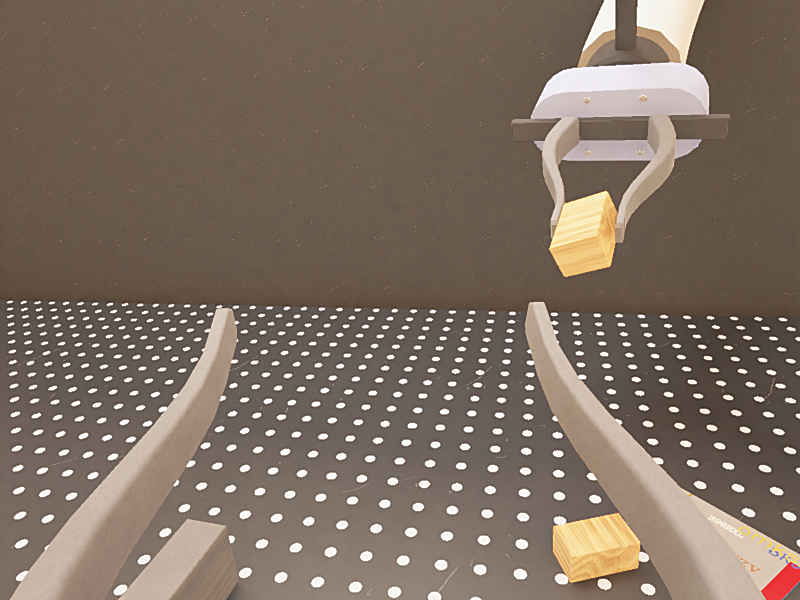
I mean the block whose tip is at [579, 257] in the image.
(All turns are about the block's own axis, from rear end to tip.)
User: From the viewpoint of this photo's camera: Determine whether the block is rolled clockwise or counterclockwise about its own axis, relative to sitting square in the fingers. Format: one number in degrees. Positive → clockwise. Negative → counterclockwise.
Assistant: -22
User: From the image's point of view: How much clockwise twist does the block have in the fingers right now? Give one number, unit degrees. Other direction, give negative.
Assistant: -22
